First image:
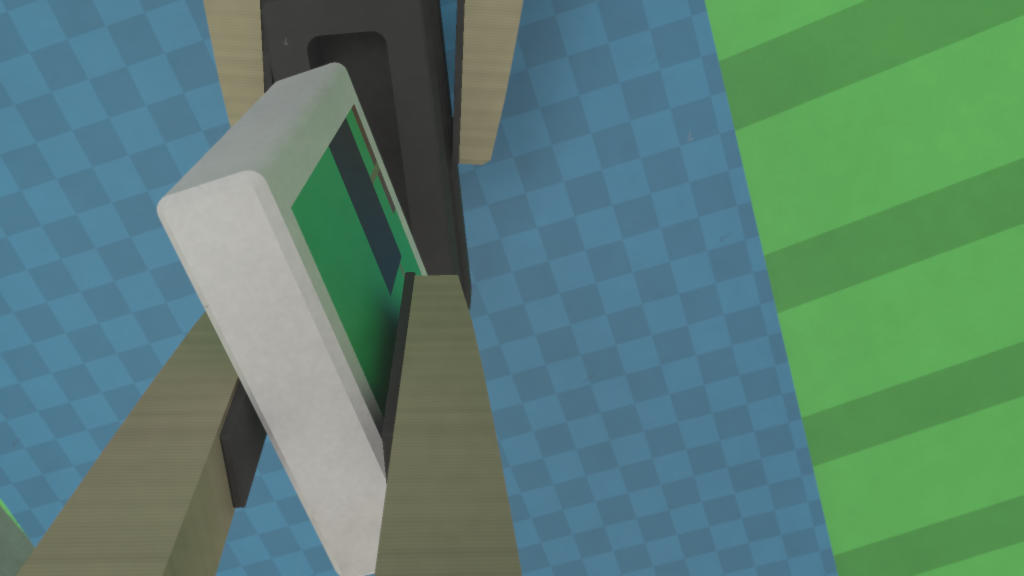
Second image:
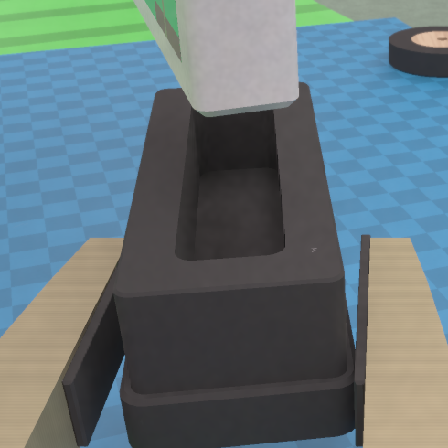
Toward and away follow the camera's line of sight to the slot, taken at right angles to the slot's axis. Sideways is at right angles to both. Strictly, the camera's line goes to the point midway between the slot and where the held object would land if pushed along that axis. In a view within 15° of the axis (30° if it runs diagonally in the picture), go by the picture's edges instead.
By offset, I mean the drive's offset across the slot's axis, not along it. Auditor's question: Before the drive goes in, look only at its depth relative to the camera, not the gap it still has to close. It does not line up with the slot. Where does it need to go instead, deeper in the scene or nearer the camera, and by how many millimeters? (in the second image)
Nearer the camera, 1.0 mm
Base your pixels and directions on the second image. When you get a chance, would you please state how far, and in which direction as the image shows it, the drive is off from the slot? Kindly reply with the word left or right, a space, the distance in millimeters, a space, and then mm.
left 2.2 mm
